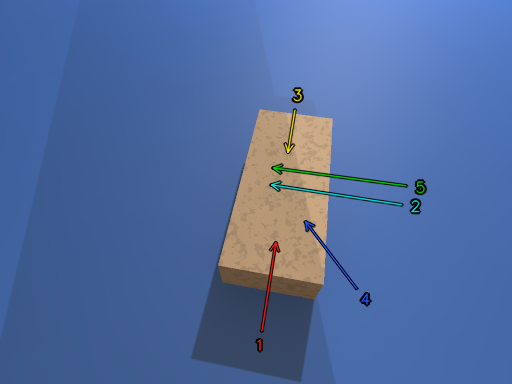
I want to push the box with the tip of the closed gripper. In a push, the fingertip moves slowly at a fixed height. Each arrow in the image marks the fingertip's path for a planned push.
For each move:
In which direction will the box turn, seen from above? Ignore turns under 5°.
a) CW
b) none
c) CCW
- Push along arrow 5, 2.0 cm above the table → c
